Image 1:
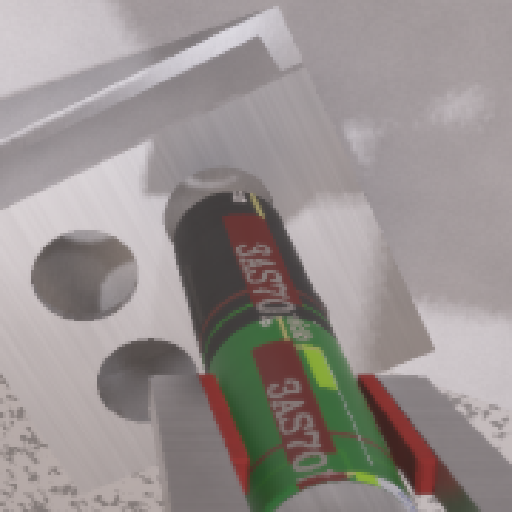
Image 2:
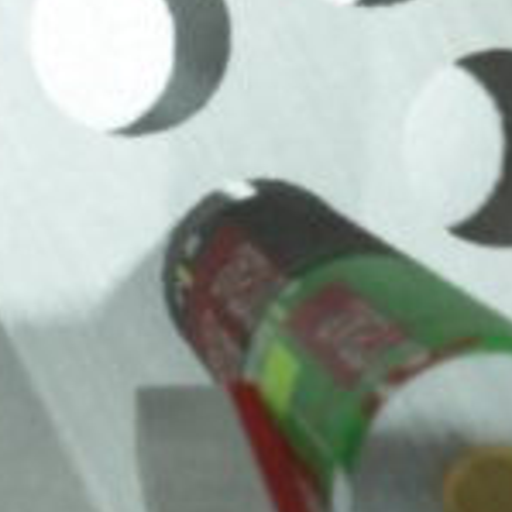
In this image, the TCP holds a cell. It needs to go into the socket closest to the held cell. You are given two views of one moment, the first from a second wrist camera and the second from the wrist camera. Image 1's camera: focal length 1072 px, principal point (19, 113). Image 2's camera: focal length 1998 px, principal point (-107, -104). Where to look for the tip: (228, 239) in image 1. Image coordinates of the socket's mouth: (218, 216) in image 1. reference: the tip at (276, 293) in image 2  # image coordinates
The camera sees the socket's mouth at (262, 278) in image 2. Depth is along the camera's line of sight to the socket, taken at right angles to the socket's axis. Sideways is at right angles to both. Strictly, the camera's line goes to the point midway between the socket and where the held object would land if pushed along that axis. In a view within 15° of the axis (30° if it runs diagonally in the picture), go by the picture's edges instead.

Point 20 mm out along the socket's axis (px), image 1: (240, 279)
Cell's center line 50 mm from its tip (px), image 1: (302, 446)
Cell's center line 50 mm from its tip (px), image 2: (425, 432)
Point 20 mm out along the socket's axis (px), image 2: (307, 317)
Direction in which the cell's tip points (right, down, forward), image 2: [0.00, 0.02, 1.00]
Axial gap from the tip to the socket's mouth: 8.0 mm
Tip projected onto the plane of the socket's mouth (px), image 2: (260, 278)
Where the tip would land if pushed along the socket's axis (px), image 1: (220, 216)
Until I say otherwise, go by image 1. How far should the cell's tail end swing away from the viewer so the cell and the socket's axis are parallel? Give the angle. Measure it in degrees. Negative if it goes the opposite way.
1
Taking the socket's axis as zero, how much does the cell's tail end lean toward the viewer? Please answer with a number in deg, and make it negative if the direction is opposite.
1
